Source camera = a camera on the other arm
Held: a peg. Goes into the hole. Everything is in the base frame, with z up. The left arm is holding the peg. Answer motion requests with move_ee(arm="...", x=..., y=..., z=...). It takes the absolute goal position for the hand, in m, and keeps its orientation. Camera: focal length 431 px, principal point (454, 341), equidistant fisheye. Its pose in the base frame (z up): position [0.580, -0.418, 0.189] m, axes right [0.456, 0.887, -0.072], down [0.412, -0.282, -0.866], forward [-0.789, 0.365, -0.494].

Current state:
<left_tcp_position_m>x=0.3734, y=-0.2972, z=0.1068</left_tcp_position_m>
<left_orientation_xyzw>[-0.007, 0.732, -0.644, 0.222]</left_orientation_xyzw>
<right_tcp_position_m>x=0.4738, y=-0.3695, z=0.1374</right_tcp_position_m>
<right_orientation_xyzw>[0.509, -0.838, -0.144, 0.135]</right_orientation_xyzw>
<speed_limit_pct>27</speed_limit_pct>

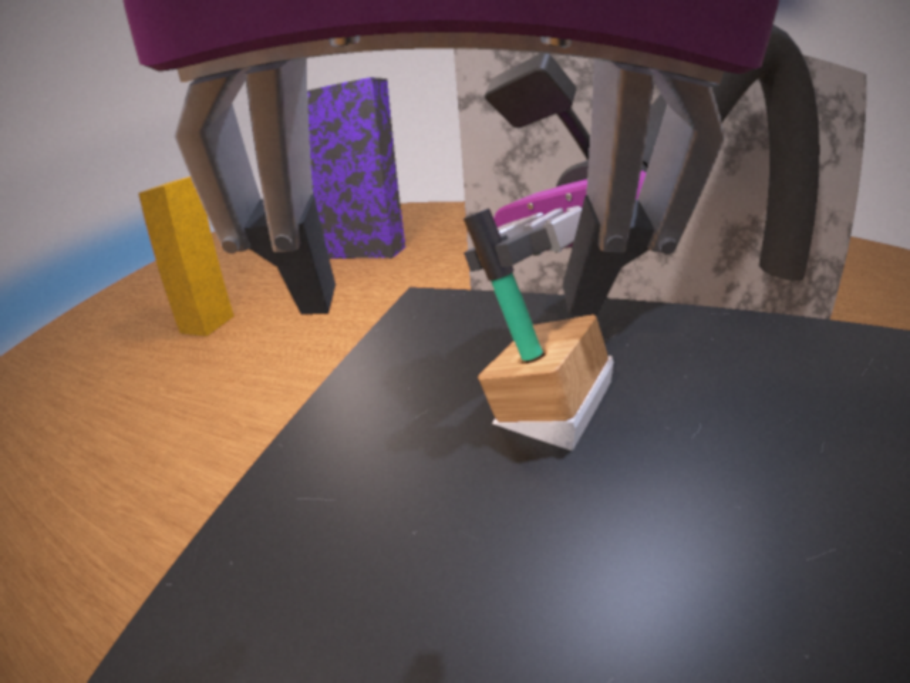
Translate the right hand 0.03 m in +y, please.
move_ee(arm="right", x=0.4738, y=-0.3395, z=0.1374)
